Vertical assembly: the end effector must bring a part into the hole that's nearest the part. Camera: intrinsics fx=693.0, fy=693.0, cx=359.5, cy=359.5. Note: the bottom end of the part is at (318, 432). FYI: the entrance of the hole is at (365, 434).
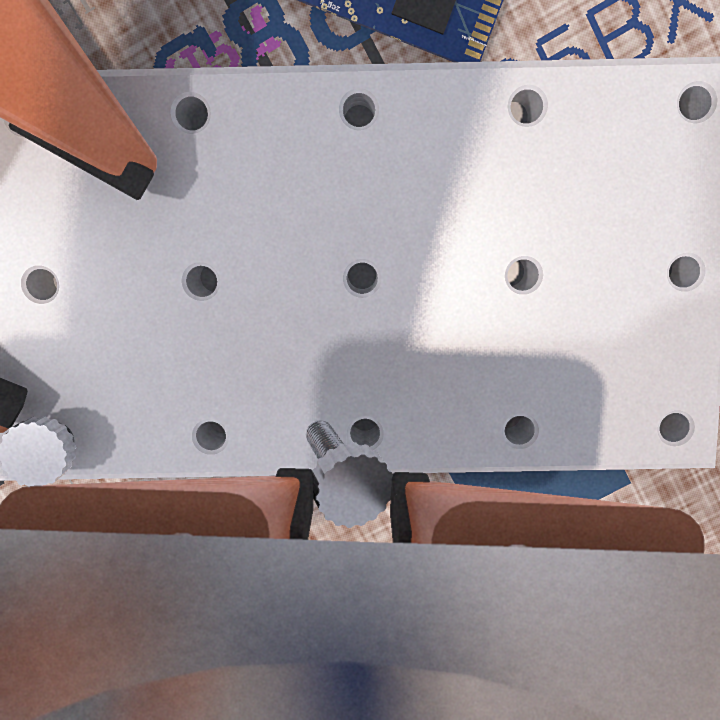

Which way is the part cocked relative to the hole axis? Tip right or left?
left
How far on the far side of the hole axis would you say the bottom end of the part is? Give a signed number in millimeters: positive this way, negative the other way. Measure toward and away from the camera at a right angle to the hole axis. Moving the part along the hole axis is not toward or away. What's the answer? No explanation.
-2.4
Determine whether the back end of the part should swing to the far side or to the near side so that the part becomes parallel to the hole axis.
near side
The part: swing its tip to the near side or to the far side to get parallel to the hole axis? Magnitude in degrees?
far side, 7 degrees
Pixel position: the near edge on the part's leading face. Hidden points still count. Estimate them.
(320, 419)
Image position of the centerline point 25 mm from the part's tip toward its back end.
(354, 489)
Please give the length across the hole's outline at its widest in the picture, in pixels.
30 px
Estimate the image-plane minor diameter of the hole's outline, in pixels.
29 px
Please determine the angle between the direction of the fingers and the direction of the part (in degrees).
20 degrees
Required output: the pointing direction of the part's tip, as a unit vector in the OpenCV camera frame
[-0.31, -0.31, 0.90]
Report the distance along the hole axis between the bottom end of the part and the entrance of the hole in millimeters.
10.4 mm
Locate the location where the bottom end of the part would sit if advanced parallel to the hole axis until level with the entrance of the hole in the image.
(321, 419)
